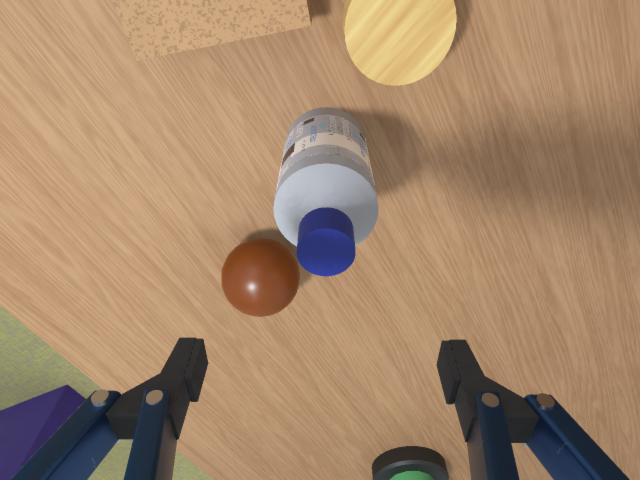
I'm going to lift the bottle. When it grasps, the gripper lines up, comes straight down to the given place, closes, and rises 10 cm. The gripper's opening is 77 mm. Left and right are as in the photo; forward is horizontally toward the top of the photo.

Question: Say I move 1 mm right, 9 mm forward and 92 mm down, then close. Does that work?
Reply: No
